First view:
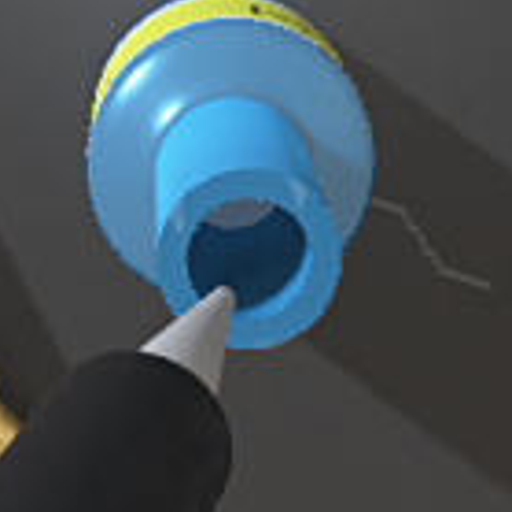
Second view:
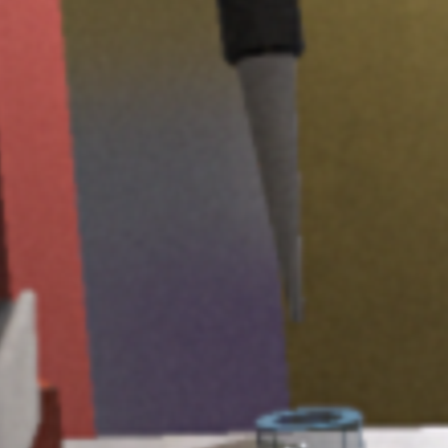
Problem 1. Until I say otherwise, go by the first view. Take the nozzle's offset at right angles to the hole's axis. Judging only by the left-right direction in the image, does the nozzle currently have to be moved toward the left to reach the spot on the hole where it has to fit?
No

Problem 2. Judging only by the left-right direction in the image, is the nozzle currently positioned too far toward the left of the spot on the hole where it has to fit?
Yes

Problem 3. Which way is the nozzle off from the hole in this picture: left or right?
left

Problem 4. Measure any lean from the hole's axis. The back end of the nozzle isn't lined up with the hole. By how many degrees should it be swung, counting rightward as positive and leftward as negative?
+10°

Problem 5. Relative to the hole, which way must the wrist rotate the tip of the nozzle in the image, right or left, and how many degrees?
Left, 10 degrees
